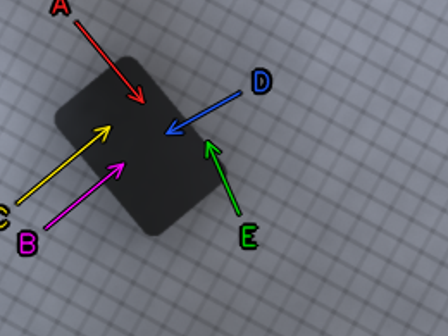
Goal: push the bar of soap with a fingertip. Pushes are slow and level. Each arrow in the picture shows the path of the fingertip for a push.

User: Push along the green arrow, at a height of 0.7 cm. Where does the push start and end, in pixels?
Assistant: From (239, 214) to (207, 142)

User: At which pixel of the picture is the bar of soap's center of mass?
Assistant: (141, 147)

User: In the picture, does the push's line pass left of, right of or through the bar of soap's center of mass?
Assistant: Right of it

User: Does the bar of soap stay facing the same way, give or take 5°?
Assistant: No
